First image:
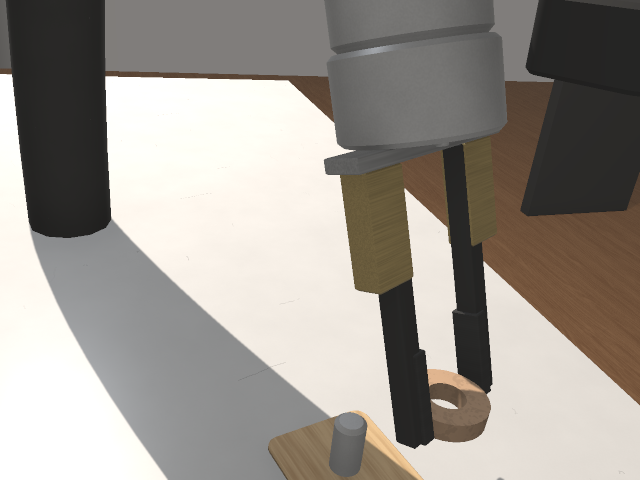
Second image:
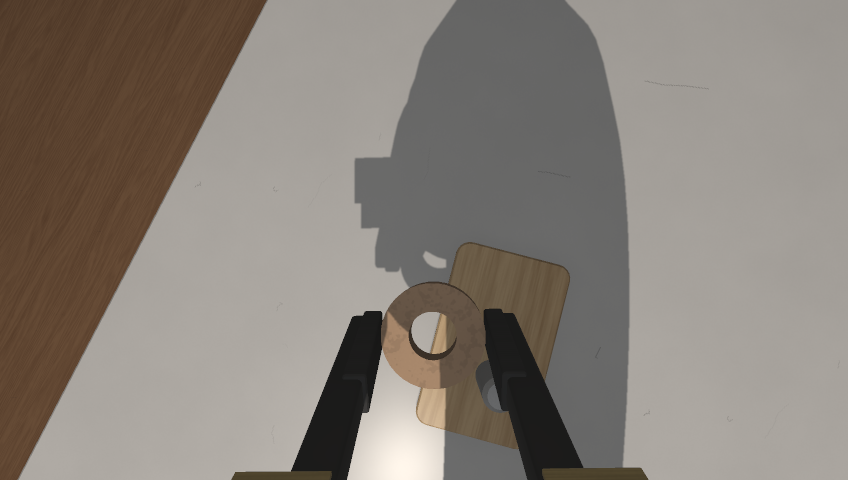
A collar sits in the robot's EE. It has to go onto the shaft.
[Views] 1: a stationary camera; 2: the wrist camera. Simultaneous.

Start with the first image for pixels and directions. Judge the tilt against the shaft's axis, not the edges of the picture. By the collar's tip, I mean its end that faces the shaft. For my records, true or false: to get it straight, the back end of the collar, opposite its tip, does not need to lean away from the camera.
True
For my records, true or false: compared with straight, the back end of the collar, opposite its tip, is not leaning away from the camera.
False
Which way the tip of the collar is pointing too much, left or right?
It points too much to the left.
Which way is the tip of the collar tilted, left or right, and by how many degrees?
Left, 2 degrees
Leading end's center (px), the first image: (442, 412)
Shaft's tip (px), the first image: (351, 420)
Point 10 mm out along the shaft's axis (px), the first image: (353, 404)
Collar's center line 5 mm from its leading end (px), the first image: (444, 403)
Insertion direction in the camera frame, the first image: [-0.10, 0.88, 0.46]
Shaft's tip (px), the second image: (500, 396)
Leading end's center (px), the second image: (434, 330)
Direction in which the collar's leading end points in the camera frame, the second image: [0.08, 0.03, 1.00]
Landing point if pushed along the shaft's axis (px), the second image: (433, 326)
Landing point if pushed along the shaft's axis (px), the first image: (438, 427)
